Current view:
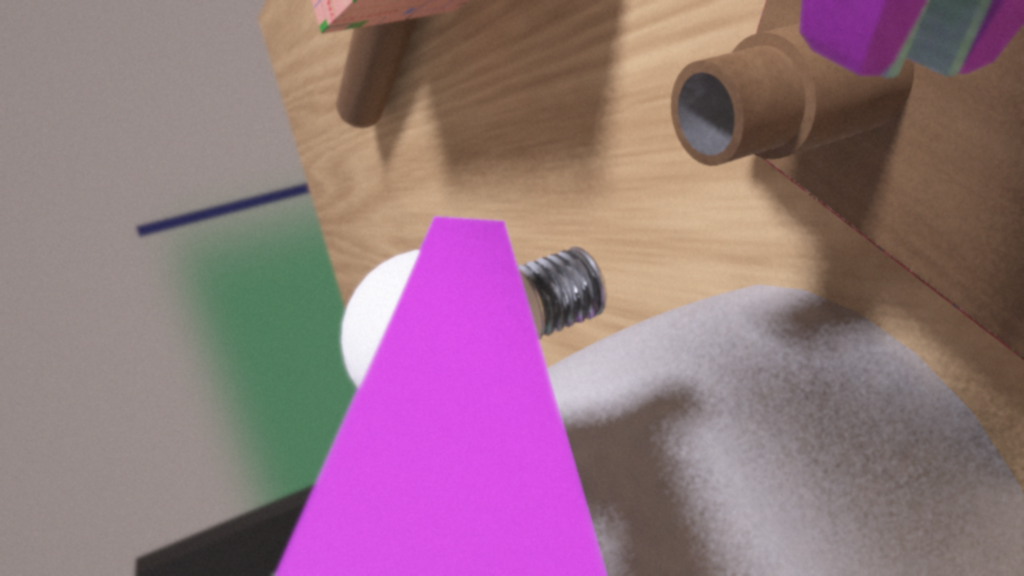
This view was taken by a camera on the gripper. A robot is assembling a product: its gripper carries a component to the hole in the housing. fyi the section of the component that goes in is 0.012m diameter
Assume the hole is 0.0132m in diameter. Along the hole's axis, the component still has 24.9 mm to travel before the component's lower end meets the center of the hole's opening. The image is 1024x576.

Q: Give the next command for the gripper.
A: Shift the component 19.5 mm up in the image and 8.3 mm closer to the camera. Then guide it straight in.
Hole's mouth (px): [704, 114]
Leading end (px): [586, 281]
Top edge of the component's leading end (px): [576, 246]
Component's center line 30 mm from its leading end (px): [412, 343]
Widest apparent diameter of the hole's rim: 84 px
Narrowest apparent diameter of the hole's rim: 56 px
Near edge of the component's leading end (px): [605, 278]
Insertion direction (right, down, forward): [0.87, -0.30, 0.39]
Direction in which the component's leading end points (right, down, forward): [0.87, -0.30, 0.39]
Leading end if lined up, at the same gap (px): [574, 150]
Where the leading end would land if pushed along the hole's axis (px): [707, 237]
